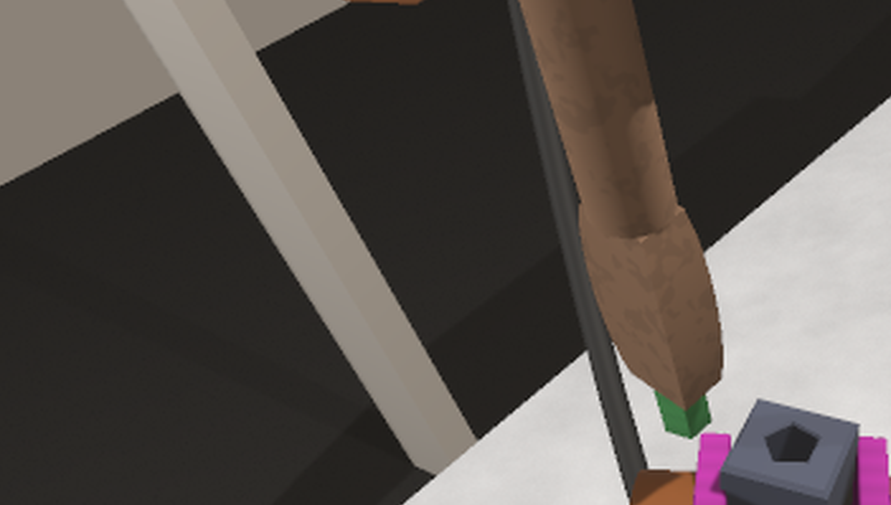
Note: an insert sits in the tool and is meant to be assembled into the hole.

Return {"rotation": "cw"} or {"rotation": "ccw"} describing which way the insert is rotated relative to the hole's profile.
{"rotation": "cw"}
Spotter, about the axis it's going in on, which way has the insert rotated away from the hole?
Clockwise
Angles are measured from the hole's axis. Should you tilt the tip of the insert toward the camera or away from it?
toward
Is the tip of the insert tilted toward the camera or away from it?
away
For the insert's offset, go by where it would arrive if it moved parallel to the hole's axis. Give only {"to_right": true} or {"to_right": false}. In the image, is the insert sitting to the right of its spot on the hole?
{"to_right": false}
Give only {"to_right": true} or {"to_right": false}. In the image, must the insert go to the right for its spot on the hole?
{"to_right": true}
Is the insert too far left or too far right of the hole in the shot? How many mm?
Left, 7.3 mm
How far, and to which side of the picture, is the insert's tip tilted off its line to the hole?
6° to the right
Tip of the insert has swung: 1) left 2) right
2
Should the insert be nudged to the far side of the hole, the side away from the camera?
No
